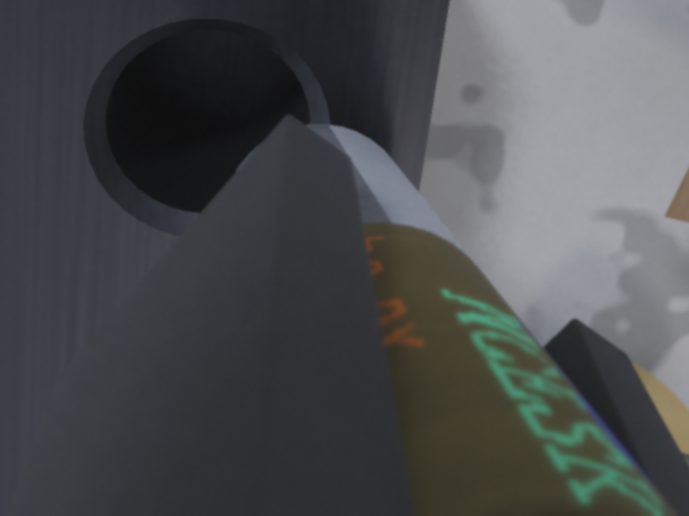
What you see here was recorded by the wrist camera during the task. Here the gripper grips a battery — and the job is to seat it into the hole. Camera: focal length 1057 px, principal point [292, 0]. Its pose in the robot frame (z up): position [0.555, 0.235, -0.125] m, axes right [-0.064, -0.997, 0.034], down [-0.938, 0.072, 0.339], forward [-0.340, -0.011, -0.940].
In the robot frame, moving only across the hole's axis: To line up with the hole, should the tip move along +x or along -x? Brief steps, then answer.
Move right ≈ -8.3 mm, along [-0.06, -1.00, 0.00]
Move farther from the camera ≈ -5.1 mm, along [-1.00, 0.06, 0.00]
x: -8.3 × -0.06 + -5.1 × -1.0 = 5.6 mm
Answer: +x
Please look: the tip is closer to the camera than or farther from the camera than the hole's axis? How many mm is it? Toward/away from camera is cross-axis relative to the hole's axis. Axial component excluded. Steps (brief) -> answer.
Tip at [316, 214], hole at [207, 133]
Gap along the axis ≈ 4.0 mm
Pushed straight in, it lands at [313, 188]
Its miss has a component of 57.4 px farther from the camera
Scale that way ≈ 11.29 px/mm
Offset = 57.4 / 11.29 = 5.1 mm
Answer: farther, 5.1 mm
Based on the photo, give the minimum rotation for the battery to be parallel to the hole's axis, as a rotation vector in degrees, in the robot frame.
[-5, -13, 0]
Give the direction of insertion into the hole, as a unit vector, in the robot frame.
[0.00, 0.00, -1.00]
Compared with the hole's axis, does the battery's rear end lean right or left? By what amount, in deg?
right, 4 degrees
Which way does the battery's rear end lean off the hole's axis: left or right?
right
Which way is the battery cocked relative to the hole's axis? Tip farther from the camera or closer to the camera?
farther
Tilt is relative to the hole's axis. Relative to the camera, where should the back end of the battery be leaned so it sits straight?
Away from the camera
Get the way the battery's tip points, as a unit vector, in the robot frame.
[-0.23, 0.09, -0.97]
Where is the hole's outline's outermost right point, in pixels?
[311, 131]
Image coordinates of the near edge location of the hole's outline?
[204, 36]
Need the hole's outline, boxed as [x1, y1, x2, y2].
[103, 37, 311, 223]
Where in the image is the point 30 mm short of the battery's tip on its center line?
[399, 406]
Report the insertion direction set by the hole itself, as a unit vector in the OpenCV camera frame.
[-0.03, -0.34, 0.94]
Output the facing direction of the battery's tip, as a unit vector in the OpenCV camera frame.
[-0.11, -0.11, 0.99]
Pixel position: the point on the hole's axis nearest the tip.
[205, 157]
